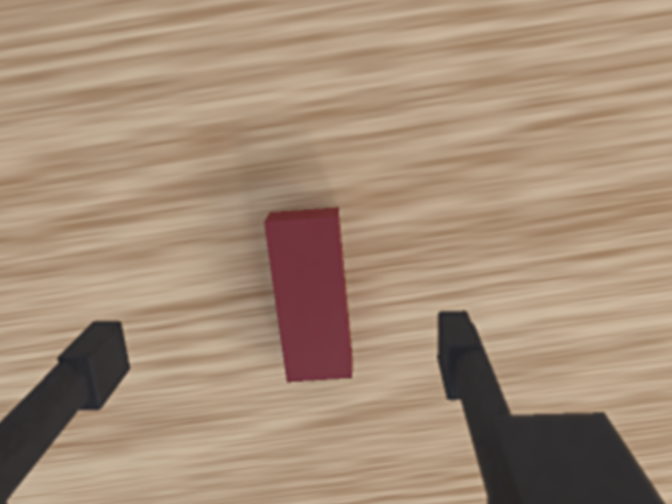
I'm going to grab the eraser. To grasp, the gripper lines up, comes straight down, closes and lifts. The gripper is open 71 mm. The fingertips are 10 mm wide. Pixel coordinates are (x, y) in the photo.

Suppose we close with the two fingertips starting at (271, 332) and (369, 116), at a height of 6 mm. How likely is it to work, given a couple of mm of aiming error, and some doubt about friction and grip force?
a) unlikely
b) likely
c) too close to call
a
